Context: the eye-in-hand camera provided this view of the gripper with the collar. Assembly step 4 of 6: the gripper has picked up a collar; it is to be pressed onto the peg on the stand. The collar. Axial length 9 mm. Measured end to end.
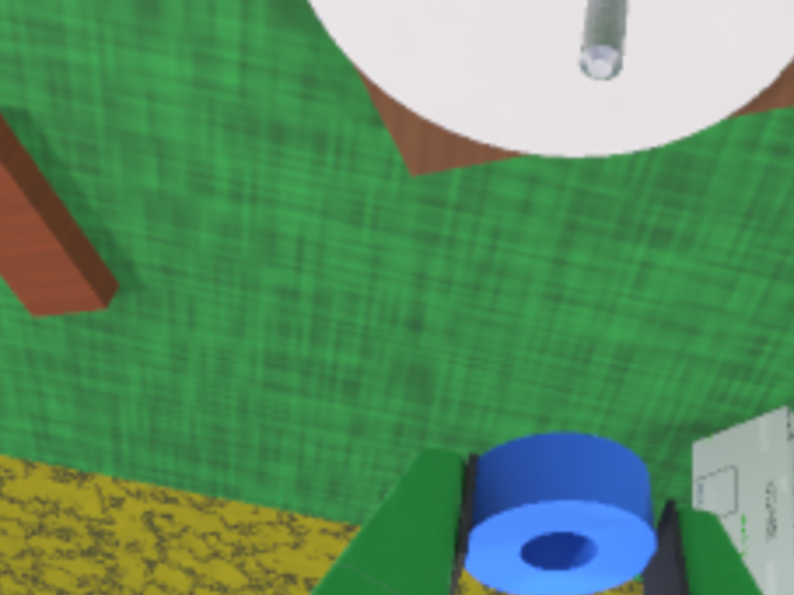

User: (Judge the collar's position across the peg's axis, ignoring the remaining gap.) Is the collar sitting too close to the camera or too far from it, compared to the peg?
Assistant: Too close

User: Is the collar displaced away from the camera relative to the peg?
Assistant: No

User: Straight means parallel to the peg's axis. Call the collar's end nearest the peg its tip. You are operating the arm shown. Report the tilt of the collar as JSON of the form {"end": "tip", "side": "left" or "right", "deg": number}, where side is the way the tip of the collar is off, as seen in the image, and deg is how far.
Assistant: {"end": "tip", "side": "left", "deg": 8}
